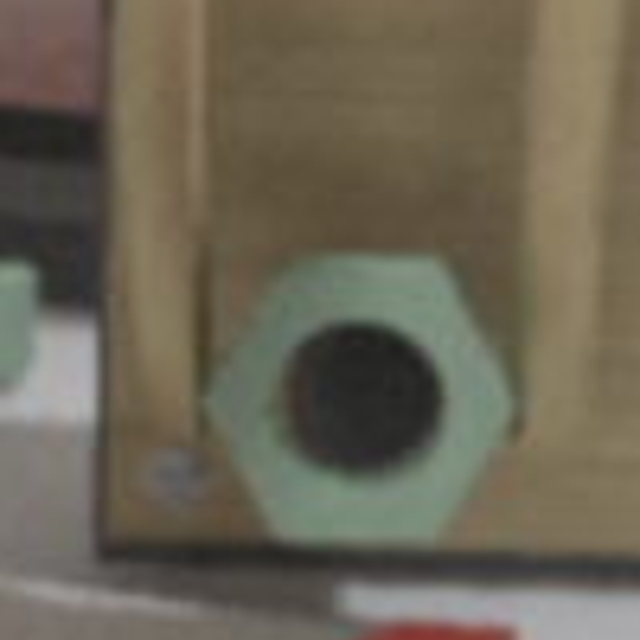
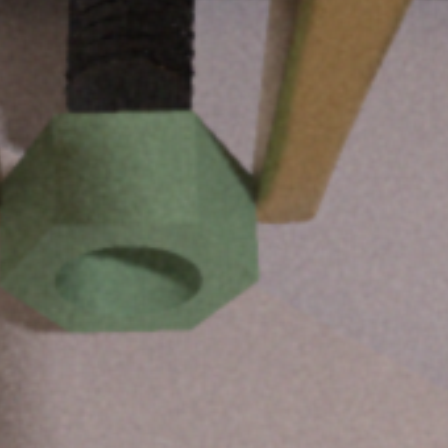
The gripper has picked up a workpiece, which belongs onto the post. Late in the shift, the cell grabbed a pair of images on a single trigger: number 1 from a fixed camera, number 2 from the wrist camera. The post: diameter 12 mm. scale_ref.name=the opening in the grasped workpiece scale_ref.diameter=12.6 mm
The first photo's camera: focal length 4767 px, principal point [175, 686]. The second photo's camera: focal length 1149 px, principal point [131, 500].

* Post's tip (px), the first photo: [362, 396]
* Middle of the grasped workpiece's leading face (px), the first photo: [358, 388]
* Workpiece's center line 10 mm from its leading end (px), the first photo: [358, 406]
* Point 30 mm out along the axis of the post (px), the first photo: [344, 455]
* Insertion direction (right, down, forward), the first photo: [0.08, -0.20, 0.98]
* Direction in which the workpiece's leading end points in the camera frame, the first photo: [0.04, -0.19, 0.98]
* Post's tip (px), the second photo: [129, 107]
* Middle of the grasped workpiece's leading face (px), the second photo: [127, 177]
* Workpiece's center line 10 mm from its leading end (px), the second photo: [128, 280]
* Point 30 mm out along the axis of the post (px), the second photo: [120, 416]
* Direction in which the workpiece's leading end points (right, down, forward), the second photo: [-0.01, -0.96, 0.29]
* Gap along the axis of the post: 8 mm
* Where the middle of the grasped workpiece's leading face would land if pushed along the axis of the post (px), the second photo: [129, 95]
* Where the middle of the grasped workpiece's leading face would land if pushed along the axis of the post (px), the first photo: [363, 373]
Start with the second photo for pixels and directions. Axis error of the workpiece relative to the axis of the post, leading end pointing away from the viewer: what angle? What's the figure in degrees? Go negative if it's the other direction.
0
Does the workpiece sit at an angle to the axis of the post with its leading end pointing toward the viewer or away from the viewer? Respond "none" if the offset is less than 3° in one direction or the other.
none
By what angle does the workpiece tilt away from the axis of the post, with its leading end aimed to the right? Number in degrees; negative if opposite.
-2
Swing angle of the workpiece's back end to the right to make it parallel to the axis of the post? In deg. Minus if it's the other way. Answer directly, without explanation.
-2
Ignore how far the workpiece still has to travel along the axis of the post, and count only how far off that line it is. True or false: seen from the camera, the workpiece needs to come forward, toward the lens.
False
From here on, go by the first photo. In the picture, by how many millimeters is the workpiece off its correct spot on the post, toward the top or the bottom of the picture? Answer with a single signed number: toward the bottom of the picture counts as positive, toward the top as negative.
-2 mm
